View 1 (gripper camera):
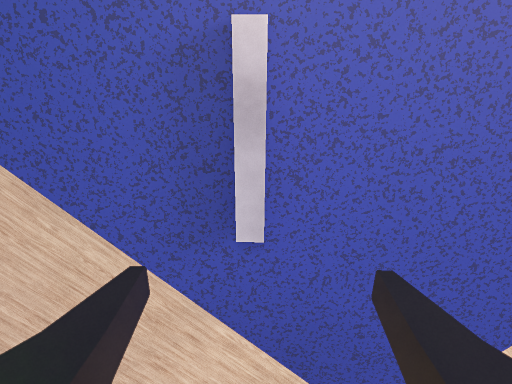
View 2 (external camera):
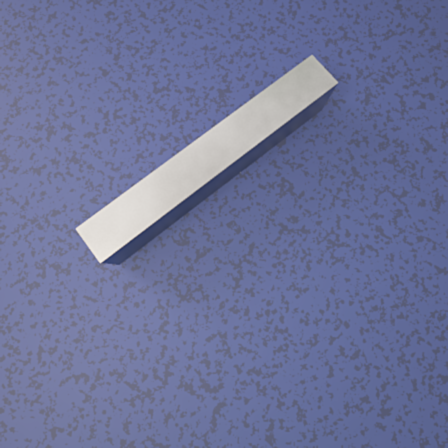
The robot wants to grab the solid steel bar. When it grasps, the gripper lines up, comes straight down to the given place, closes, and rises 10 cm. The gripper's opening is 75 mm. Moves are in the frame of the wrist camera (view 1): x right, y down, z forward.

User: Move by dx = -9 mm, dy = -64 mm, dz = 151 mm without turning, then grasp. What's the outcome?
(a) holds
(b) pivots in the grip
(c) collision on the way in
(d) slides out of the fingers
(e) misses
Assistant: a
